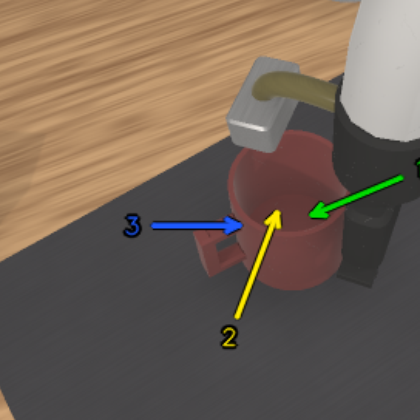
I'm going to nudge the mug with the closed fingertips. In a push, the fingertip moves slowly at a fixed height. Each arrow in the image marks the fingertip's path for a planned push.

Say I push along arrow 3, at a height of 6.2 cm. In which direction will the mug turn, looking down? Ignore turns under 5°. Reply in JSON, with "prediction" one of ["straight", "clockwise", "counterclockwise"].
{"prediction": "counterclockwise"}
